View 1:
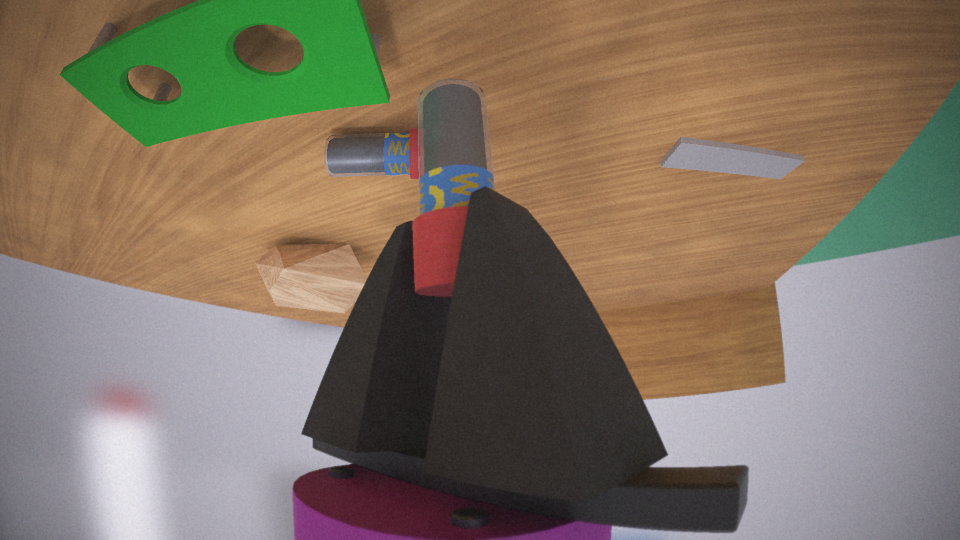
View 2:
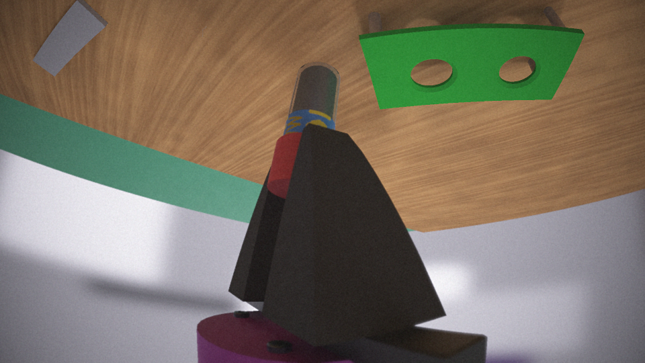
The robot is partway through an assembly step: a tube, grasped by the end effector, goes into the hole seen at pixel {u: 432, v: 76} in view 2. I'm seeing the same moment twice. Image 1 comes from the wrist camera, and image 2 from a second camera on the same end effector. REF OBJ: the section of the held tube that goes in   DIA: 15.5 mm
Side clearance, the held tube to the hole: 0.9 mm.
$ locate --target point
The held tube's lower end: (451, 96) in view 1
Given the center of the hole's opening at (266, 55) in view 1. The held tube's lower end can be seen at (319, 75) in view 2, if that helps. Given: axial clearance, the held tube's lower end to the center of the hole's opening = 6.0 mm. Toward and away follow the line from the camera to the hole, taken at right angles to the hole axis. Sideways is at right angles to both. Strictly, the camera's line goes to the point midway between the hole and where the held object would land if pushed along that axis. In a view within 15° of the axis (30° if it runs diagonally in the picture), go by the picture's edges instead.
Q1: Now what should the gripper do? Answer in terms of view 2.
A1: Tilt the tube's back end 3° right and 3° to the far side, pivoting on its leading end. Shift the tube 42.5 mm right and 11.1 mm to the far side. Then push it straight in.
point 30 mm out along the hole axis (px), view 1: (233, 169)
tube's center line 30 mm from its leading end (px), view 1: (458, 218)
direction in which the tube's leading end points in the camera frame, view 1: [-0.07, -0.98, 0.19]
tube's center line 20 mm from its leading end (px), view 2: (311, 120)
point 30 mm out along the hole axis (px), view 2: (445, 143)
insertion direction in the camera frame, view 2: [0.06, -0.94, 0.33]
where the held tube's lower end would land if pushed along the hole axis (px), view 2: (320, 63)
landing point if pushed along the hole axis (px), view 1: (451, 77)
